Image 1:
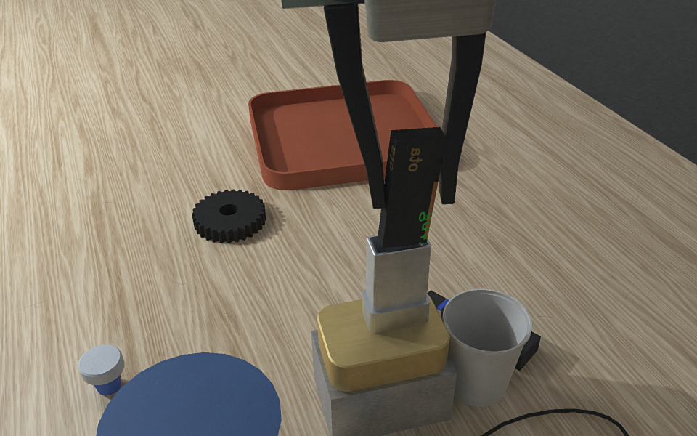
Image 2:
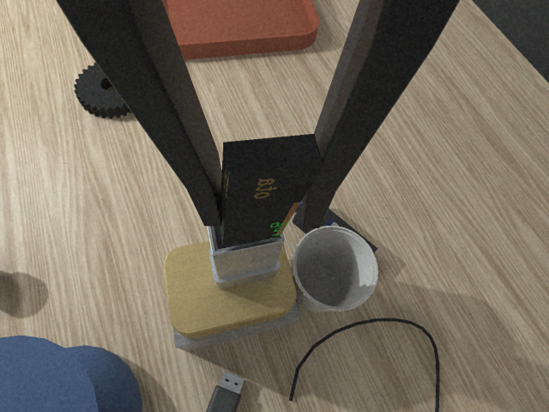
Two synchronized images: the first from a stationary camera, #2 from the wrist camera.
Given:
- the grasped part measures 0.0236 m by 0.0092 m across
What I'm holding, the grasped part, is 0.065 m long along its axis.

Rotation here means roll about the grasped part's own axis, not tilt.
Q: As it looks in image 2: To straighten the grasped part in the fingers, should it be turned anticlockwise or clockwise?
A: clockwise

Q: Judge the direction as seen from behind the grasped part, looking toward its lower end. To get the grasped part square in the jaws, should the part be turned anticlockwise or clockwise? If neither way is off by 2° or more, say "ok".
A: clockwise

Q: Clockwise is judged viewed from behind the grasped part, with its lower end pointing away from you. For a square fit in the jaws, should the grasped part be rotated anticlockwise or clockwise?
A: clockwise
